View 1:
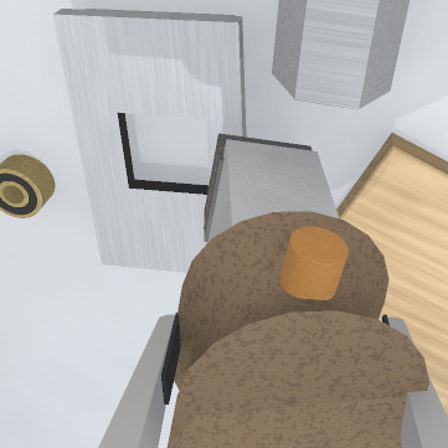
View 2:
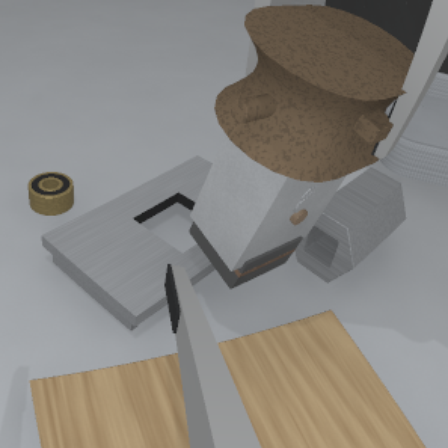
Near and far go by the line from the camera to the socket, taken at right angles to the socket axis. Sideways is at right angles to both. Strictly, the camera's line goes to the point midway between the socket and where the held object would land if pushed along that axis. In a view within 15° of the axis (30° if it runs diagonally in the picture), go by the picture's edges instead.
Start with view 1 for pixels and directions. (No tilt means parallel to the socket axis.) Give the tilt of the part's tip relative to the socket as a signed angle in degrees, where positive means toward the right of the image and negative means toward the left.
-13.0°
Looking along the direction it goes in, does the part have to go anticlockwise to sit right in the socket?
Yes
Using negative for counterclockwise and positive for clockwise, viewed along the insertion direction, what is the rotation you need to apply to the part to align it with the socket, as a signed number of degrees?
-12.2°
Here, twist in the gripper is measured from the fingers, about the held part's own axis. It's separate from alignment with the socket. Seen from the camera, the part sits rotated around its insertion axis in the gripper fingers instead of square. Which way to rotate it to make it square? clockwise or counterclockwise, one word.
counterclockwise
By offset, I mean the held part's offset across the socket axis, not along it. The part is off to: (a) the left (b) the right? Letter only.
b
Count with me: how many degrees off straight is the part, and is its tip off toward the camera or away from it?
6.4 degrees, away from the camera.
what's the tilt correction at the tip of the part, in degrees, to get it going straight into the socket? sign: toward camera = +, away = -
+6.4°
